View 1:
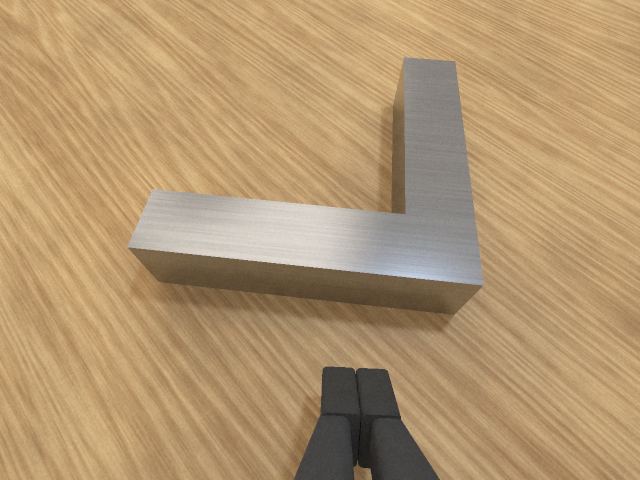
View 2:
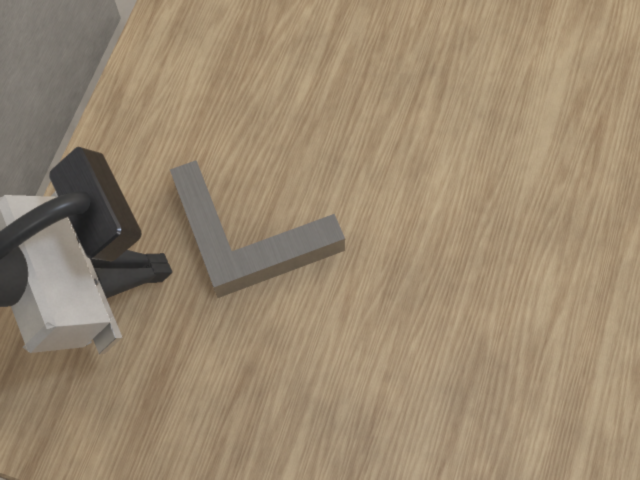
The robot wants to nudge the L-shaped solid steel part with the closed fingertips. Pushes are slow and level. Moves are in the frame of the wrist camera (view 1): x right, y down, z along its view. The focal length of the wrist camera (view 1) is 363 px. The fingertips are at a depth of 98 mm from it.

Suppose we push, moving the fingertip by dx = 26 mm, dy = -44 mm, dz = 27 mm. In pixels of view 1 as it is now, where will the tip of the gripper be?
(422, 229)

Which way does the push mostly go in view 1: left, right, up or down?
up

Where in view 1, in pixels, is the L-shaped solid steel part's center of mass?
(364, 203)

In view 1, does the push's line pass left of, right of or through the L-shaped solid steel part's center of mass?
Right of it

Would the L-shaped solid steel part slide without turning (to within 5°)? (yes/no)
no

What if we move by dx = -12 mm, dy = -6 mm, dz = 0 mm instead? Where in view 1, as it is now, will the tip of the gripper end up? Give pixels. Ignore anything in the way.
(309, 367)

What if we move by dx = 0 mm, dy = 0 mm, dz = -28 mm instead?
(367, 453)

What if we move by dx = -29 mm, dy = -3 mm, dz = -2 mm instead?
(244, 384)
